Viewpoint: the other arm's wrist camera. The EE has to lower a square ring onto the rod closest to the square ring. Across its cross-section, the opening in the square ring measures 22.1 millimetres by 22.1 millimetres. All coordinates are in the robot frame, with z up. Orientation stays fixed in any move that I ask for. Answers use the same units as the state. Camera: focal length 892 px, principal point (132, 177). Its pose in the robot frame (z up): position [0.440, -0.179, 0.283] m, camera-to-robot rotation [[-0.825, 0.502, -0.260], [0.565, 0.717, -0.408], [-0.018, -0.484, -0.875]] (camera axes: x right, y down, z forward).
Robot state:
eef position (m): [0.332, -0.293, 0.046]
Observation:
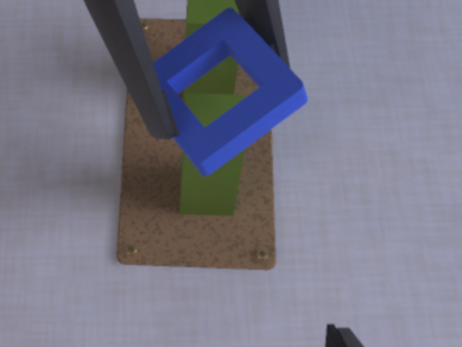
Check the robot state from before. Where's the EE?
[0.332, -0.293, 0.046]

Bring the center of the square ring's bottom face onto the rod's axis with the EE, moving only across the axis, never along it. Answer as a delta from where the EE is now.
[-0.003, -0.005, 0.000]
